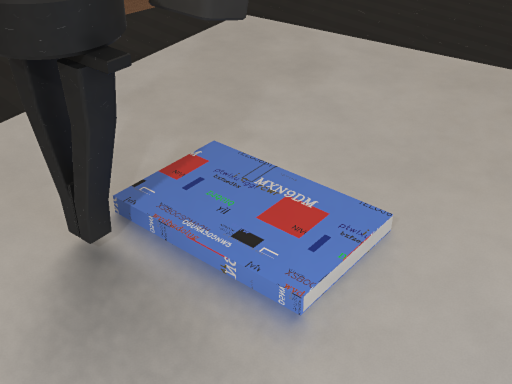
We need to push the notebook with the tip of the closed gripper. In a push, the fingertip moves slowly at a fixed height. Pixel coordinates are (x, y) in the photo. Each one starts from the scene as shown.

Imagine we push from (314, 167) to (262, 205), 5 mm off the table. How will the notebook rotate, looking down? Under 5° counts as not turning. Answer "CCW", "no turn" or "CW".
no turn

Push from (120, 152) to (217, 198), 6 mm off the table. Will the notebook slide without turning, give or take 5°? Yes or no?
Yes

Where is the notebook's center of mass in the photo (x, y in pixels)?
(249, 213)

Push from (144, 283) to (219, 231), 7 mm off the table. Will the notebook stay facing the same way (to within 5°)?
Yes.

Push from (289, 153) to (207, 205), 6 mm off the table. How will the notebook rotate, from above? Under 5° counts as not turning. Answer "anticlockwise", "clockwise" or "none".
anticlockwise

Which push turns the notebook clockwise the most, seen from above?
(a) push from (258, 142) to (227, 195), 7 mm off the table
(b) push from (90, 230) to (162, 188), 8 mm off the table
(b)

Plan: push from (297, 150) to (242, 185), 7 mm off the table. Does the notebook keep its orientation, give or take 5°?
No

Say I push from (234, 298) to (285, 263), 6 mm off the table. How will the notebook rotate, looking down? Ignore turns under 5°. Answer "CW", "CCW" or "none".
CCW

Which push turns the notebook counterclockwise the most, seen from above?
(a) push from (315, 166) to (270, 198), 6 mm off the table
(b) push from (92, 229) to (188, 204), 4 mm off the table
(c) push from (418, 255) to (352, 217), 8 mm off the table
(c)

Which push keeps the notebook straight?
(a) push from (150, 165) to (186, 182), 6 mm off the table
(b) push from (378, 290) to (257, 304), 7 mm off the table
(a)
